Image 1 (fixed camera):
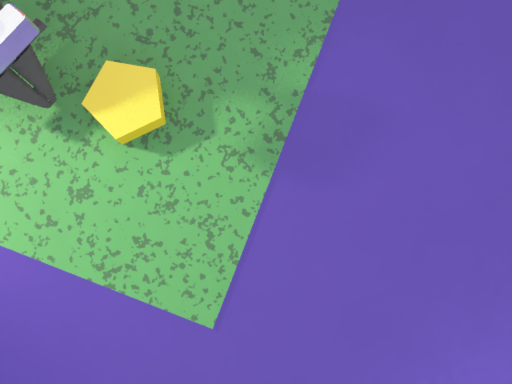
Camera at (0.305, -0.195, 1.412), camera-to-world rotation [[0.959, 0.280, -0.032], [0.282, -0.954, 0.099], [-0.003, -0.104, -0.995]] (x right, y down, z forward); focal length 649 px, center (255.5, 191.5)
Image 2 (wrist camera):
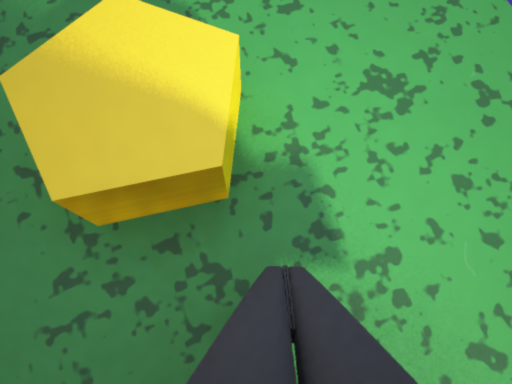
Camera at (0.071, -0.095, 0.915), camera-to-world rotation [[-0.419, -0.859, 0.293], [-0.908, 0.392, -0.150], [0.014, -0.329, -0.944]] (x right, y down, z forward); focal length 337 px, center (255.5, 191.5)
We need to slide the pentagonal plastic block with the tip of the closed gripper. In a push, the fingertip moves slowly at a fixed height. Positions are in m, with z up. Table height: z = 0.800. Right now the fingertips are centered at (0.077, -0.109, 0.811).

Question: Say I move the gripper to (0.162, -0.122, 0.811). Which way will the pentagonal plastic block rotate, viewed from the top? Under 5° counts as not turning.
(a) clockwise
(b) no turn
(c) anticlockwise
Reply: c
